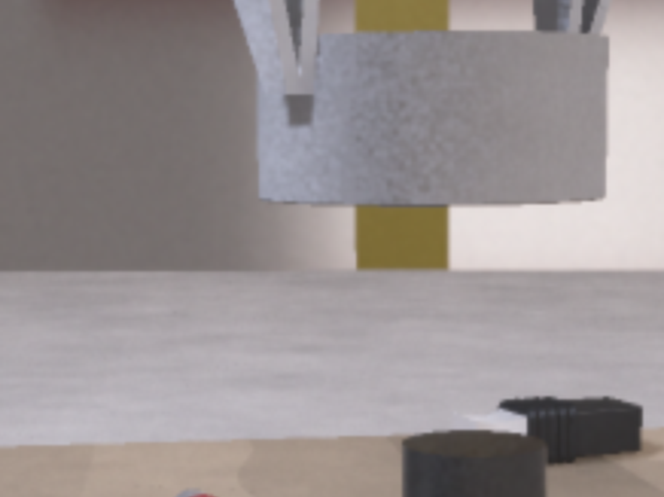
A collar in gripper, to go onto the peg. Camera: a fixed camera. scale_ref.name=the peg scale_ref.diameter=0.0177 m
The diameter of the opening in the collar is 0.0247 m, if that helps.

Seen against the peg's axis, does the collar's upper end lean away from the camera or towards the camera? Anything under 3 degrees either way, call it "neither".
neither

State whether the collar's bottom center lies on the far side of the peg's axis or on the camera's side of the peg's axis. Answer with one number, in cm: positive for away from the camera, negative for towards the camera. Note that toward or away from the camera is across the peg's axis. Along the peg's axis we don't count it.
0.62

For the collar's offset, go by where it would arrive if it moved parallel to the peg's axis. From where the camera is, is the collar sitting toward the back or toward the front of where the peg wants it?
back
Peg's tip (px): (474, 442)
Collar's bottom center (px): (430, 198)
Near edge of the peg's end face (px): (474, 456)
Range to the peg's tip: 20.9 cm
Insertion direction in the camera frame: [0.01, 0.99, 0.14]
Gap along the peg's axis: 2.98 cm
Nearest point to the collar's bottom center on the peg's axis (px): (475, 200)
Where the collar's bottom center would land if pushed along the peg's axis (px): (430, 433)
